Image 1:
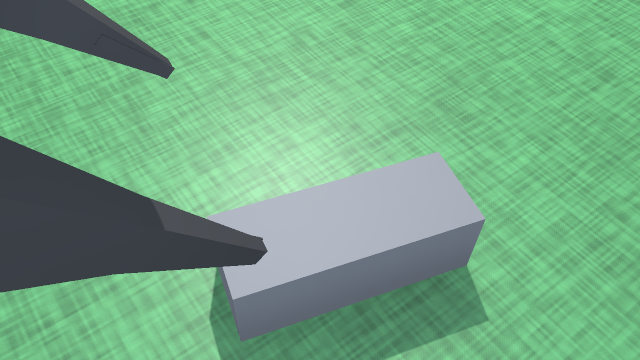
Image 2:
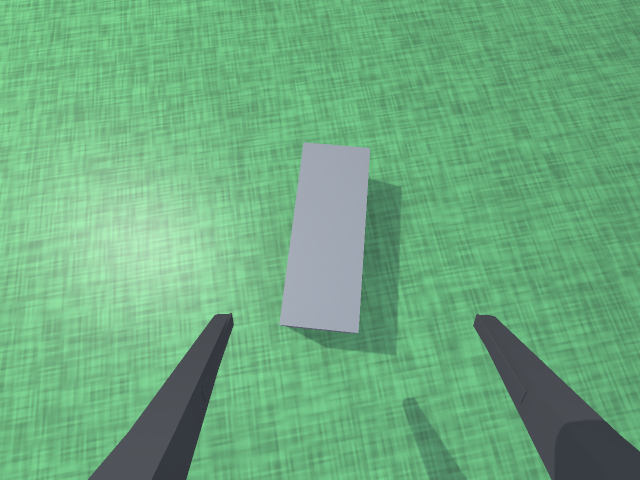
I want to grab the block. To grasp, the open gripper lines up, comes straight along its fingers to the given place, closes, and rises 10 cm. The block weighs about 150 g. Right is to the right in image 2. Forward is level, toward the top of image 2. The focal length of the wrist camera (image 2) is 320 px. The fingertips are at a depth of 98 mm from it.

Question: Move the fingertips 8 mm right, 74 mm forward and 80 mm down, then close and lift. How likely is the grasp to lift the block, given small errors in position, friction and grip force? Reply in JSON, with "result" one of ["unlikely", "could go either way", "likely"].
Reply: {"result": "likely"}

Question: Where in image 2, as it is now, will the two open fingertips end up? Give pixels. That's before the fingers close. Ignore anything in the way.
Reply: [290, 201] and [410, 201]

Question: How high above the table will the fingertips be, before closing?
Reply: 29 mm
